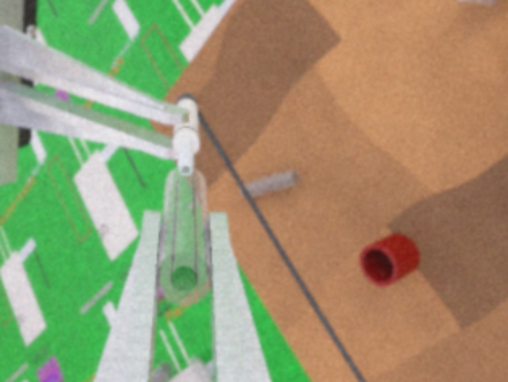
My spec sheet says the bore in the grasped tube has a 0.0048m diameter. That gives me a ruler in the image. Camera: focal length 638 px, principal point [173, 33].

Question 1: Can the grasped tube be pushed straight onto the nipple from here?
Yes. It's lined up and straight, so push it straight on.

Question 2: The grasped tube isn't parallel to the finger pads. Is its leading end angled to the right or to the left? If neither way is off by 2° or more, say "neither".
neither

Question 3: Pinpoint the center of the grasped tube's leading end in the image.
[185, 184]

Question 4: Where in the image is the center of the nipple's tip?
[185, 169]

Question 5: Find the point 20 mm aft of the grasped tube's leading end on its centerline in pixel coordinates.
[185, 218]

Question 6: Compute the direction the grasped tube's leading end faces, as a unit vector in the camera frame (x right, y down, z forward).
[0.02, -0.12, 0.99]

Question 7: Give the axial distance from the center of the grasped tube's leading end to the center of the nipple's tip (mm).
11.1

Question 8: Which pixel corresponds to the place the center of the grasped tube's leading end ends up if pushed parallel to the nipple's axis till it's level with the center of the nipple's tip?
[185, 169]

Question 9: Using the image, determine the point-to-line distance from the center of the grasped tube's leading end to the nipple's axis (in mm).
0.0

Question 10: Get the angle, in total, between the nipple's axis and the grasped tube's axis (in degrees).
0
